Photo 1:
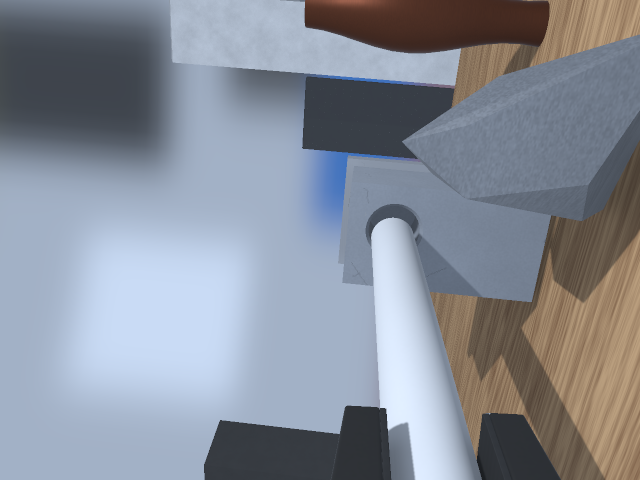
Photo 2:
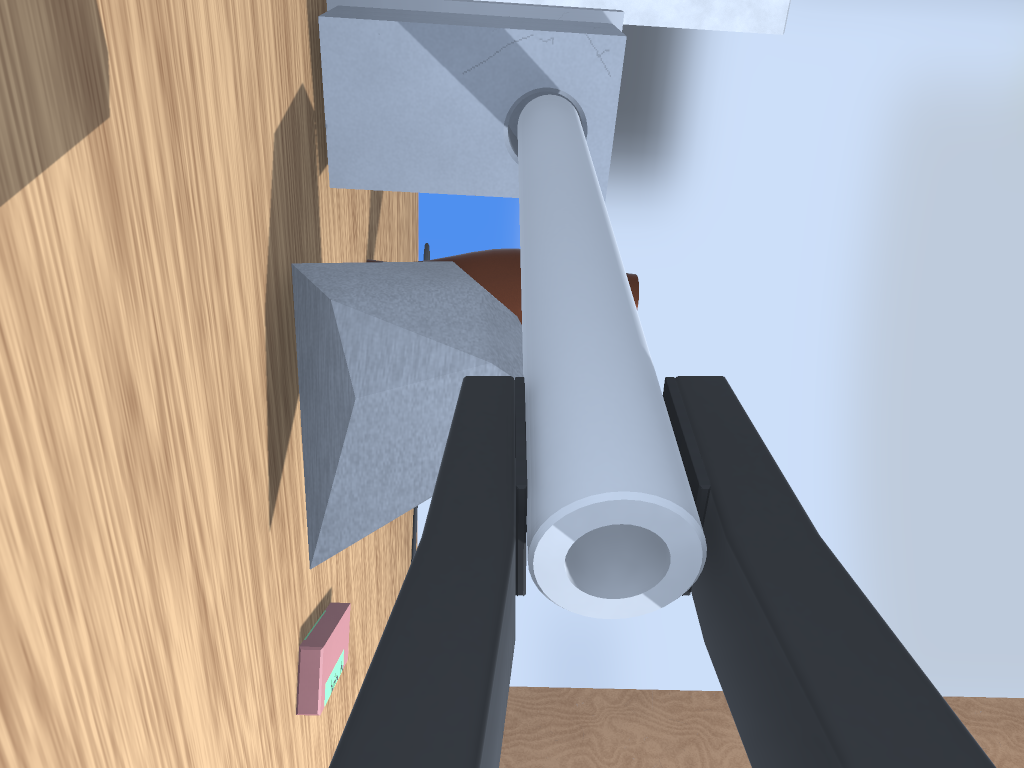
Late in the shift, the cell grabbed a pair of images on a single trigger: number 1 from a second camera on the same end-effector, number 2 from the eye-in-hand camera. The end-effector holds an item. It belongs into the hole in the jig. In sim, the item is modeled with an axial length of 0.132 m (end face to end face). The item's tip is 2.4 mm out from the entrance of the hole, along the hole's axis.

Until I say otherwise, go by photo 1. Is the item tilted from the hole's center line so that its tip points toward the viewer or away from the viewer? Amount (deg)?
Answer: 1 degree away
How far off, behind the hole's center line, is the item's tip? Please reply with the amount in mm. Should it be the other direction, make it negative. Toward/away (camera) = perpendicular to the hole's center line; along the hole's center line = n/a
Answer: 1.5
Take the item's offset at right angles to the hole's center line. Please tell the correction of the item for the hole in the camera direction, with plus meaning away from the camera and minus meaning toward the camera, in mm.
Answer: -1.5 mm
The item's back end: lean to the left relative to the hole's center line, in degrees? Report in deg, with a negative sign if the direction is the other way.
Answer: -1
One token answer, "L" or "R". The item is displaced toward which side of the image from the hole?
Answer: L
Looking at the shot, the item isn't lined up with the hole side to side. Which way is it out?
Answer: Left
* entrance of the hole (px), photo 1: [394, 231]
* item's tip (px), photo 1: [392, 237]
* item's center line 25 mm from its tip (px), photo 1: [396, 264]
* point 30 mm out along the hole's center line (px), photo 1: [397, 265]
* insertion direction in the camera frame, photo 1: [0.09, -0.34, 0.94]
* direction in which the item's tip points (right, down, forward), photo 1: [0.07, -0.32, 0.94]
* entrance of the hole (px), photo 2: [545, 132]
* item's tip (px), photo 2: [548, 127]
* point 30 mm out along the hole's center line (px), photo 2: [554, 168]
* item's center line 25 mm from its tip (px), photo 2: [554, 160]
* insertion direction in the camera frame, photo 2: [-0.02, -0.53, 0.85]
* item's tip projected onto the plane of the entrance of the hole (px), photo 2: [548, 124]
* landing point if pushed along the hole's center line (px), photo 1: [392, 235]
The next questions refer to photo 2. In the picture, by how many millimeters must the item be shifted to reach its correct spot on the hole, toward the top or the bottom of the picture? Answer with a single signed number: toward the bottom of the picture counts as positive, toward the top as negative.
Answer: +1.6 mm
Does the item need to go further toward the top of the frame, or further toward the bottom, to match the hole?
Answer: Further toward the bottom
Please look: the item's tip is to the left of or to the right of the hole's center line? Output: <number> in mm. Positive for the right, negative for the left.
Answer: 0.6
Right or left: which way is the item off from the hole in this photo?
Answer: It's off to the right.
